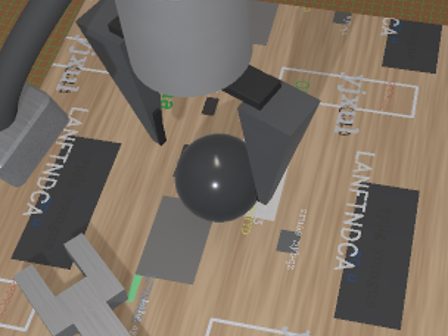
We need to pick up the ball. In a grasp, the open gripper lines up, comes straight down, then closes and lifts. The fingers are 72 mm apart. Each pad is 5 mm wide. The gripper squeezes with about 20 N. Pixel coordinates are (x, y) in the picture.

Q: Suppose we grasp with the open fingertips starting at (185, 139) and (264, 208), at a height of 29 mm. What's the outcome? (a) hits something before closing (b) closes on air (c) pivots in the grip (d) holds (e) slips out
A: d
